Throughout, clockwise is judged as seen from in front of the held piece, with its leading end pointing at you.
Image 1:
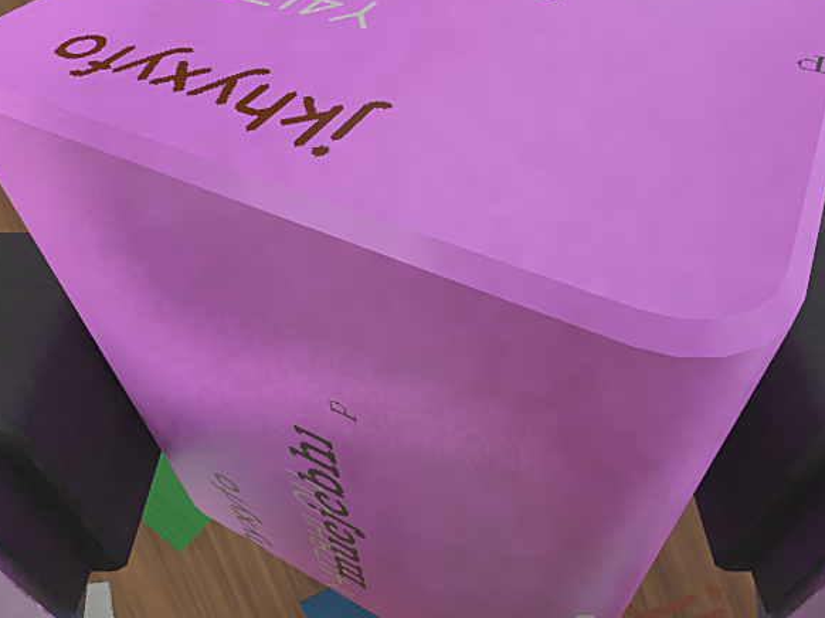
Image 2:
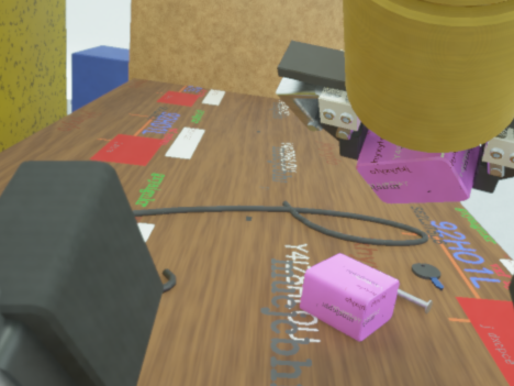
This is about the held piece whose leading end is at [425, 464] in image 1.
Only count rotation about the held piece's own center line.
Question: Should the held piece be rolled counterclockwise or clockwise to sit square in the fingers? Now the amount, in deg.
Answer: Clockwise, 29 deg

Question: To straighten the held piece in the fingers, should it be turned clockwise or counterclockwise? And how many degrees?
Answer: Clockwise, 29 deg

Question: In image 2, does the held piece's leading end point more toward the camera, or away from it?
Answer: Toward
